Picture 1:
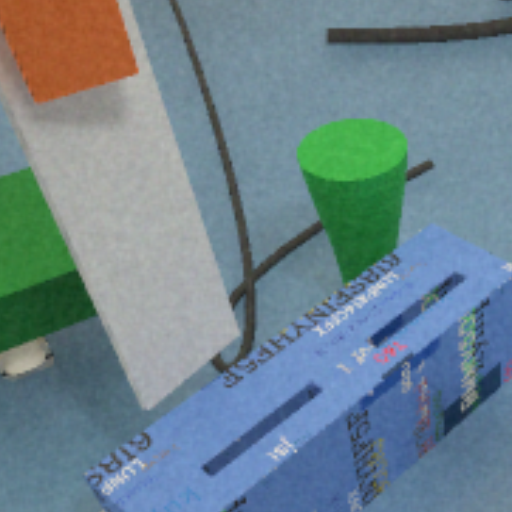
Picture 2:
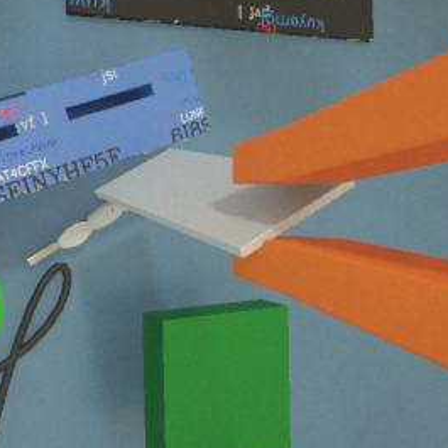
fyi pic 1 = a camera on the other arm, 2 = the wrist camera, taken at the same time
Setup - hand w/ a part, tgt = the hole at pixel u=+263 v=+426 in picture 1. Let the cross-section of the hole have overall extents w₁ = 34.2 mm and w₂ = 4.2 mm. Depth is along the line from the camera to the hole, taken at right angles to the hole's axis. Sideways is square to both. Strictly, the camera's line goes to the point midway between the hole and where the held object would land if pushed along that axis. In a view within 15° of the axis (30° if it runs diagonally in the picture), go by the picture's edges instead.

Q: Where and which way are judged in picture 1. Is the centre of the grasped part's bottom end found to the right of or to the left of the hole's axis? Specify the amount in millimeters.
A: Left, 11 mm

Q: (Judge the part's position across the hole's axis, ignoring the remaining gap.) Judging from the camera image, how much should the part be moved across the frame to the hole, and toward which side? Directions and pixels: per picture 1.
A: 11 mm toward the right

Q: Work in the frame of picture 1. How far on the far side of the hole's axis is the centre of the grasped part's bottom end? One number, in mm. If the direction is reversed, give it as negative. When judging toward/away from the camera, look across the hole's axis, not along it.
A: 23

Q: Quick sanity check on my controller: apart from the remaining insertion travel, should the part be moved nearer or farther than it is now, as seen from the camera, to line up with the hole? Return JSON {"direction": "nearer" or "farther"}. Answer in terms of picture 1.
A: {"direction": "nearer"}

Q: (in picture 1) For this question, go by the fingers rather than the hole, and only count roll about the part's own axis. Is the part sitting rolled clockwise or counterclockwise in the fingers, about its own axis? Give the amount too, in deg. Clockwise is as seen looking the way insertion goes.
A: Counterclockwise, 29°

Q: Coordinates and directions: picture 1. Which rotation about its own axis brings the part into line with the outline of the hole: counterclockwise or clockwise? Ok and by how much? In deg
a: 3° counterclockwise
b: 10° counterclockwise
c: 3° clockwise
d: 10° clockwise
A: d

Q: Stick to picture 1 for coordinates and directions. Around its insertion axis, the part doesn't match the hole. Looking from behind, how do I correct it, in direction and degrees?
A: Clockwise by 10°

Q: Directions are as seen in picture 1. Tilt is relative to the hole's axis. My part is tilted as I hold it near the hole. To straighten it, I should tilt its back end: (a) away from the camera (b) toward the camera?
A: b

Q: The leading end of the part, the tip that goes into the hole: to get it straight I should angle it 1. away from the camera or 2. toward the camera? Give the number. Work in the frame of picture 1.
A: 1

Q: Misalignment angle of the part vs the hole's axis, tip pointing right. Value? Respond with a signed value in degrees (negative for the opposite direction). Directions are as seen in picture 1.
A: 1

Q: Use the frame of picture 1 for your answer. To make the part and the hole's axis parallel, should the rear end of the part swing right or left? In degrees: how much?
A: Right, 1°

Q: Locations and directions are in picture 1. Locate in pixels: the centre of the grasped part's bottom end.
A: (193, 370)

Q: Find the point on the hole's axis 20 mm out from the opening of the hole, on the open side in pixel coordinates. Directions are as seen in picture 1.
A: (244, 365)

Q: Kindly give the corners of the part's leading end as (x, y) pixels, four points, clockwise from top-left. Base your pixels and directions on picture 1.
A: (141, 408), (233, 333), (240, 335), (148, 411)

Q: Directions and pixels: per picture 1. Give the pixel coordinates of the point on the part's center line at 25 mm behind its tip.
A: (158, 282)

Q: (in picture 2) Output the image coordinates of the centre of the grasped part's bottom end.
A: (134, 171)

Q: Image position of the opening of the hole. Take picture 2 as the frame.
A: (111, 101)

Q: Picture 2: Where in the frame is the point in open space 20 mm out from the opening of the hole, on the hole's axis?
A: (135, 91)

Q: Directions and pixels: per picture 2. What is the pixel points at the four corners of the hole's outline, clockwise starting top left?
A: (65, 108), (151, 83), (154, 94), (69, 120)

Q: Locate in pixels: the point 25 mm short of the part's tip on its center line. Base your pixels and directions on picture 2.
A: (167, 180)

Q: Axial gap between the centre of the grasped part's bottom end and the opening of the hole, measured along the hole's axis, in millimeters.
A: 2 mm

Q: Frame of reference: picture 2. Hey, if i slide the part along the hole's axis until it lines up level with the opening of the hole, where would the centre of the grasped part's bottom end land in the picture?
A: (132, 172)

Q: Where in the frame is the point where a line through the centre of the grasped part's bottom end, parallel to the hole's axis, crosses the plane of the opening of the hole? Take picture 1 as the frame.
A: (194, 374)

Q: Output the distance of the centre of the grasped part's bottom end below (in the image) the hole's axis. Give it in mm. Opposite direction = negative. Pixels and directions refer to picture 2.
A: 26

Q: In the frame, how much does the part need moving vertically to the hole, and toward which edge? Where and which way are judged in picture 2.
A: 26 mm, toward the top edge

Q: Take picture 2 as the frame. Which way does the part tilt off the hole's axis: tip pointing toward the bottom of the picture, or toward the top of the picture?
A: Up

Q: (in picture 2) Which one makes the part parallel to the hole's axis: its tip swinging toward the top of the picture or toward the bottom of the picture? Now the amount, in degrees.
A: Down, 9°

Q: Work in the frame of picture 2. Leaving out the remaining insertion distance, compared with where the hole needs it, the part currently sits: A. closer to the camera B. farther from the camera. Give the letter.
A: B
